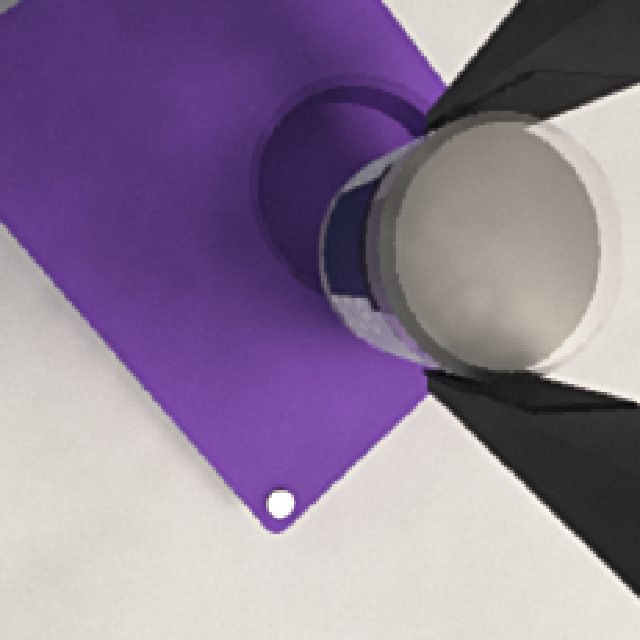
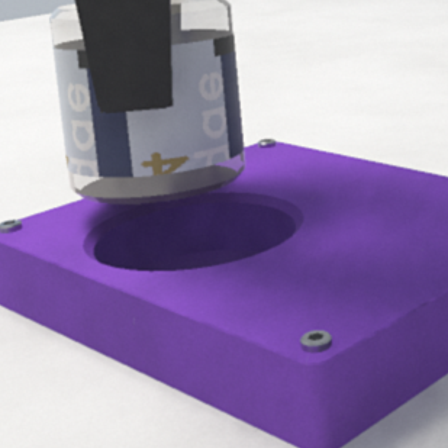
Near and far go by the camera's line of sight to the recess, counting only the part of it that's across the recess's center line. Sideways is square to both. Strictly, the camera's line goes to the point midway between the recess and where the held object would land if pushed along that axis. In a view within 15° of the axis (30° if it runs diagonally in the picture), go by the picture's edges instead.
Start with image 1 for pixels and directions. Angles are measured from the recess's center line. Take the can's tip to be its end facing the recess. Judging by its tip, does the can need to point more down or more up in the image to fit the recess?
down
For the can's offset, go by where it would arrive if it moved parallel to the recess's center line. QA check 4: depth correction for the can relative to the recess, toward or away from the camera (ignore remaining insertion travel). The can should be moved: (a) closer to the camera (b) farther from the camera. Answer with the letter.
a
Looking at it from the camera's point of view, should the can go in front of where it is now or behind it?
front
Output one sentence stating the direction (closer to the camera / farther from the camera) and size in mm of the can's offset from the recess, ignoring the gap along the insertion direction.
The can is 1.3 mm farther from the camera.
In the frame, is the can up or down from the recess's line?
It's down from the line in the frame.
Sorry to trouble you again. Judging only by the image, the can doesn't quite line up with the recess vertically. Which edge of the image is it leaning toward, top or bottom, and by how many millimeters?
Bottom, 17.3 mm
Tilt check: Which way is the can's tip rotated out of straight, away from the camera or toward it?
The tip is rotated 2° away from the camera.
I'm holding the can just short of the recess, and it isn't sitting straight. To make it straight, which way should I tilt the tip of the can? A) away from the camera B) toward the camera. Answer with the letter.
B
